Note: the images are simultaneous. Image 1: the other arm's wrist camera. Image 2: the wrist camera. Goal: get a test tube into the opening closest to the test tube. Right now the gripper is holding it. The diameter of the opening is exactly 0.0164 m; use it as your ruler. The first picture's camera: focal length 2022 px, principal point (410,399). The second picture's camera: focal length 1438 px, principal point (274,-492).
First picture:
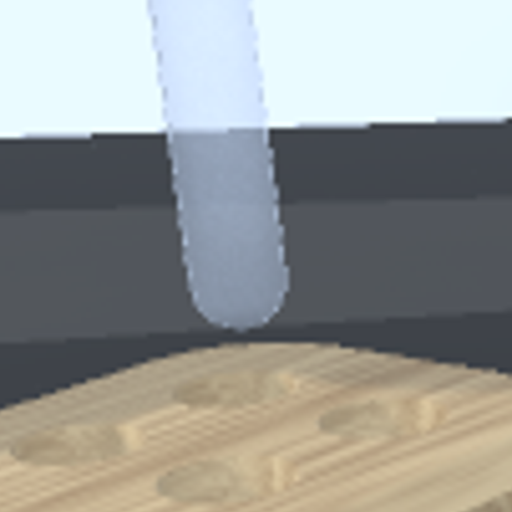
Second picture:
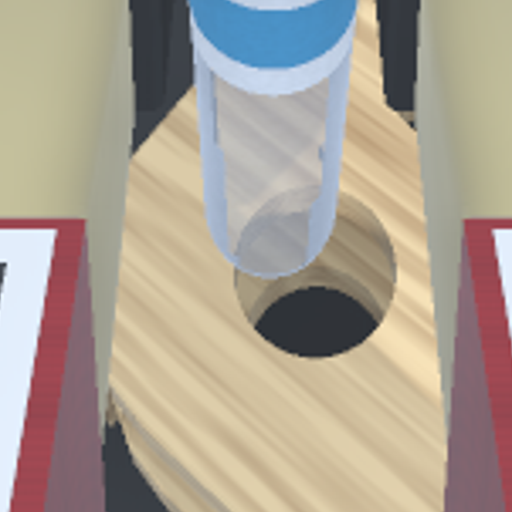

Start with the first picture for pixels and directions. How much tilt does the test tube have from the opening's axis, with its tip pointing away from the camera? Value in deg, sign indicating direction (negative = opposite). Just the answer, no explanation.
+2
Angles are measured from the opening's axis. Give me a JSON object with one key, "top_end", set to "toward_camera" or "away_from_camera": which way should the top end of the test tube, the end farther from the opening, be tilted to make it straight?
{"top_end": "away_from_camera"}
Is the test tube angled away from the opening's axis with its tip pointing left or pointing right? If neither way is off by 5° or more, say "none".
none
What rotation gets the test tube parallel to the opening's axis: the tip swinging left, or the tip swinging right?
Left
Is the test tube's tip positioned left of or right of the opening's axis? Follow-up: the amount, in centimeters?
Right, 0.2 cm
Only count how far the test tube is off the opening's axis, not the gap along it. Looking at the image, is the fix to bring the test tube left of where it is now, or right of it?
The fix is to bring it left.
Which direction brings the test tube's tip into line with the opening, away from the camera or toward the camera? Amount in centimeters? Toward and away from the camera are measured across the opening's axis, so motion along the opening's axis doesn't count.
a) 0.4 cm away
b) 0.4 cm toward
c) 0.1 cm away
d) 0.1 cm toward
b
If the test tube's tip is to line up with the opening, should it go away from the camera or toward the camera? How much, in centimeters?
Toward, 0.4 cm
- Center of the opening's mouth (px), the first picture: (234,389)
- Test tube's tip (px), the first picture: (244,326)
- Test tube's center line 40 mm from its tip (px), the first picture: (201,13)
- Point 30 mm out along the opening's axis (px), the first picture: (212,155)
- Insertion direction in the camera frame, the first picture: [0.07, 0.96, 0.28]
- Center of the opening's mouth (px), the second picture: (314,268)
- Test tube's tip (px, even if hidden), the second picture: (270,226)
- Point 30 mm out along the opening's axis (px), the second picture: (311,136)
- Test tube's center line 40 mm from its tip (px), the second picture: (272,42)
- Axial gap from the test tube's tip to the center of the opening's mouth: 0.7 cm
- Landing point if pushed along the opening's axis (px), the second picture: (272,254)
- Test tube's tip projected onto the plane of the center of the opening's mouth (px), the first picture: (249,379)
